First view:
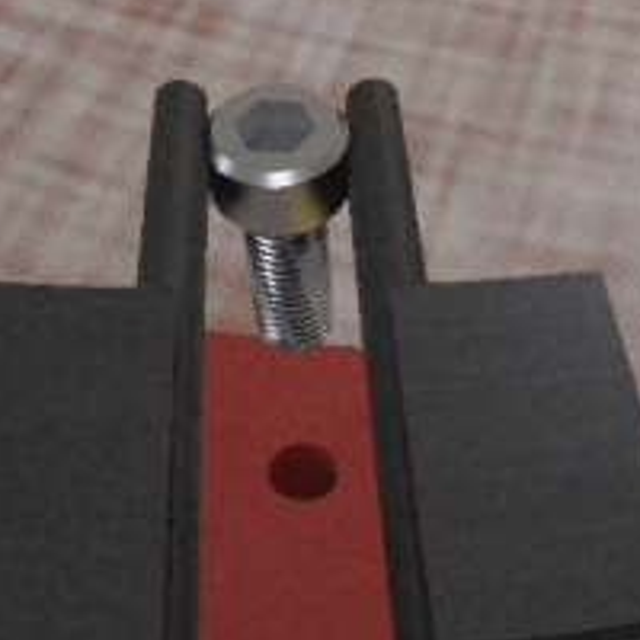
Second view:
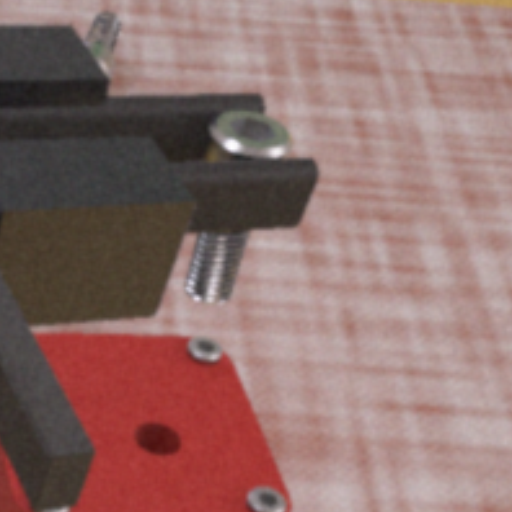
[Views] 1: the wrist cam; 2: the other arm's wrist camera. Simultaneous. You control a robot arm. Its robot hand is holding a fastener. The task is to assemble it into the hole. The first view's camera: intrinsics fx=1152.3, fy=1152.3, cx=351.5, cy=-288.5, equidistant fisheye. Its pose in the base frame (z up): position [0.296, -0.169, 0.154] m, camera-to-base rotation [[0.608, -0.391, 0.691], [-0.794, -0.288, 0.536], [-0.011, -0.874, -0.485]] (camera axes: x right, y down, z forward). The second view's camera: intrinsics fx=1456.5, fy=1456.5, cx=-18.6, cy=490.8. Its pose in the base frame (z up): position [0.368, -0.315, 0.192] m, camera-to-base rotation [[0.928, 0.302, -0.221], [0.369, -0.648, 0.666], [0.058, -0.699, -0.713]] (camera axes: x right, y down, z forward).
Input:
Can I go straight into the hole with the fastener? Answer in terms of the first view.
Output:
Yes. It's lined up and straight, so slide it straight in.
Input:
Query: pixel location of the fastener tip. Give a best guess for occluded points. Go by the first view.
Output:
(295, 321)
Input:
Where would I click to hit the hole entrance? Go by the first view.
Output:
(303, 472)
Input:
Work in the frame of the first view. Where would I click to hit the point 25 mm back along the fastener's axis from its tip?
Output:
(278, 158)
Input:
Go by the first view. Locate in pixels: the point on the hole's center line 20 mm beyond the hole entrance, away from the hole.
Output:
(298, 386)
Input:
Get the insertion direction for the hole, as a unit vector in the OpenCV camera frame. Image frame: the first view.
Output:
[0.00, 0.92, 0.39]
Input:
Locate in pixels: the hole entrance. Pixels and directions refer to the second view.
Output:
(157, 438)
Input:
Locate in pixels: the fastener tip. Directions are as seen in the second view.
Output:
(207, 291)
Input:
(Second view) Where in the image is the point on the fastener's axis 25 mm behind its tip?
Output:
(246, 153)
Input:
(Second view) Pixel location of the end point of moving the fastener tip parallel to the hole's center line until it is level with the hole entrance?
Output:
(157, 439)
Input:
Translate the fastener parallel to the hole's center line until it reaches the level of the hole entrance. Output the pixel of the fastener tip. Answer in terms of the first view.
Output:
(304, 472)
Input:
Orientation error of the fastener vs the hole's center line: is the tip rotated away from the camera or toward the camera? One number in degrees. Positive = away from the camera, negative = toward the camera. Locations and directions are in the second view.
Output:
-1
